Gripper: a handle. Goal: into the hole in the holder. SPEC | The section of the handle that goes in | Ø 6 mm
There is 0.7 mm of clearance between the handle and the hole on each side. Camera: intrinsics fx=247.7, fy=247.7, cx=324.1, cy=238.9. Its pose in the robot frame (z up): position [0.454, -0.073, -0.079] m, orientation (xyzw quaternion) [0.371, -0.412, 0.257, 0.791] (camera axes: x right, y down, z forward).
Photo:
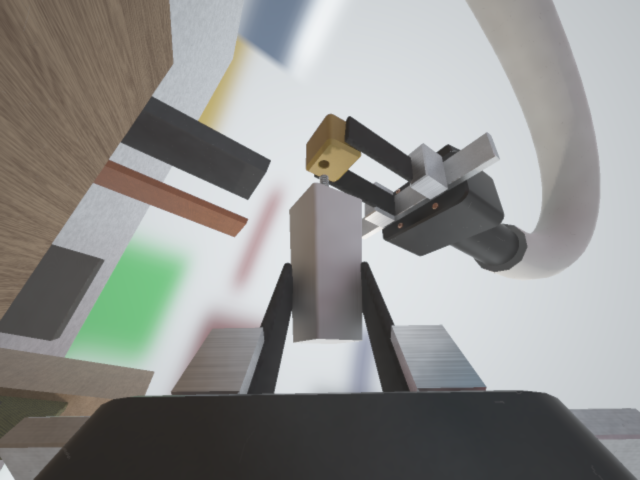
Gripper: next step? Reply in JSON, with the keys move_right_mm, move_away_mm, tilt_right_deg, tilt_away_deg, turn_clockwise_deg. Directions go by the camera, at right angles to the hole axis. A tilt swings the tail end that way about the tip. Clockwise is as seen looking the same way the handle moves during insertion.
{"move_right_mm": 0.0, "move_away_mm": 0.0, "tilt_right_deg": 0, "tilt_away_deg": 0, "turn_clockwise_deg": 0}
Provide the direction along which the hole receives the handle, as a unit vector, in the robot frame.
[0.43, -0.89, -0.18]
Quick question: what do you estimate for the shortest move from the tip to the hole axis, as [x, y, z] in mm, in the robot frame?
[0.0, 0.0, 0.0]
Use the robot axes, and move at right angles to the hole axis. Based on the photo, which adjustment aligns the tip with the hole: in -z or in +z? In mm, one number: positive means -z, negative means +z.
0.0
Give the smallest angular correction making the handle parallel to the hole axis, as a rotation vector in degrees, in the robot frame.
[0, 0, 0]
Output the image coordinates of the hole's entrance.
[323, 164]
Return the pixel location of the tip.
[324, 177]
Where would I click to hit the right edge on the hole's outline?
[329, 164]
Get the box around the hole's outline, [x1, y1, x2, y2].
[318, 160, 329, 168]
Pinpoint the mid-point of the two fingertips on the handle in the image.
[326, 282]
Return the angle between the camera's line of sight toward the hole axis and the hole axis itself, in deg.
47
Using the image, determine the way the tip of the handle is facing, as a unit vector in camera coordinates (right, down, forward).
[-0.01, -0.90, 0.44]
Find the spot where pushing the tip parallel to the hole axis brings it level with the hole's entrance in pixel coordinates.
[323, 164]
